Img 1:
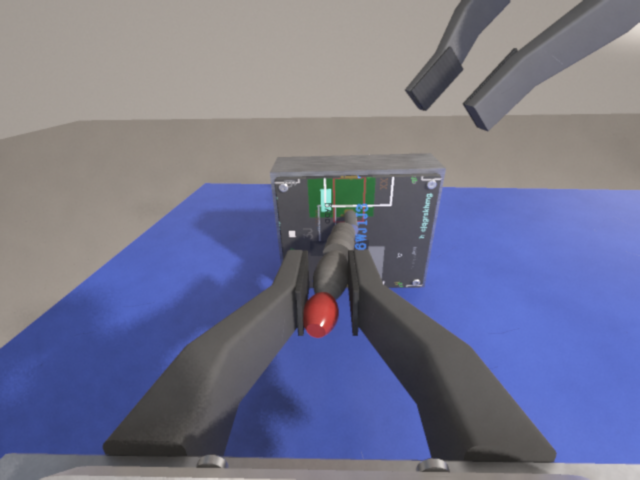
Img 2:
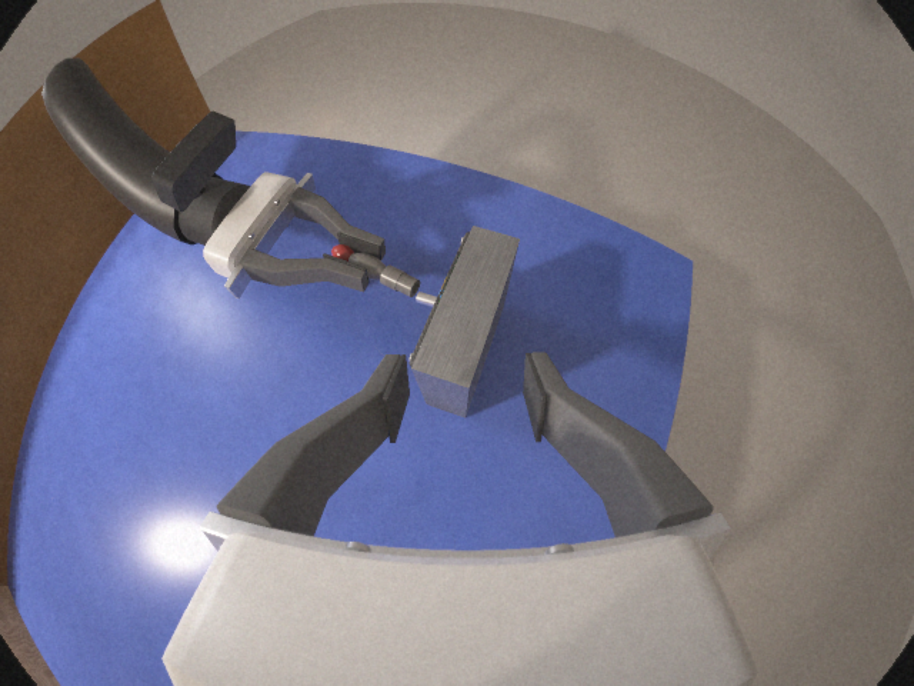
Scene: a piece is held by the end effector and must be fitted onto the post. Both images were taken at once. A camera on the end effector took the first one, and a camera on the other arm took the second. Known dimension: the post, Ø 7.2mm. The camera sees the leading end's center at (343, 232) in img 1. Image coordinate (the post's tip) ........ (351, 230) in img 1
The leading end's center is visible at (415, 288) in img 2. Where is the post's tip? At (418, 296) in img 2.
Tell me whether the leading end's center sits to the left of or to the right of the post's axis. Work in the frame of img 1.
Left
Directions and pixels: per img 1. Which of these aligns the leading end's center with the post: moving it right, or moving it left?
Right
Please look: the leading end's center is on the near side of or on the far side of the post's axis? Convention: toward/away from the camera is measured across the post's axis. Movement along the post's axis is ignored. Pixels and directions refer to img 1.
Near side
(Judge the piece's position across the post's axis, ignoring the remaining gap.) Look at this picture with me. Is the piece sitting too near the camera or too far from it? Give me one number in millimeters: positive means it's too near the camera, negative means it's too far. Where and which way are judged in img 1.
+1.3 mm
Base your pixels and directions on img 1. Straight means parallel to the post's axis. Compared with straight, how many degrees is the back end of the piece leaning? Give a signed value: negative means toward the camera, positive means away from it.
-2°
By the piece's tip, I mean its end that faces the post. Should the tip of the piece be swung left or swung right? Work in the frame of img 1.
It should be swung left.
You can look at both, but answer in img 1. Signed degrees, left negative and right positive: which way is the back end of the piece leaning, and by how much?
-10°
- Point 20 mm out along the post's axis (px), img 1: (354, 249)
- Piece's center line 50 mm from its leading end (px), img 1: (327, 291)
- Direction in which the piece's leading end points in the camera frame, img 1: [0.20, -0.50, 0.84]
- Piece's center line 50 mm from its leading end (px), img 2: (356, 260)
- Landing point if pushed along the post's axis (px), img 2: (420, 290)
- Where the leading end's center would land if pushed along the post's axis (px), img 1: (343, 229)
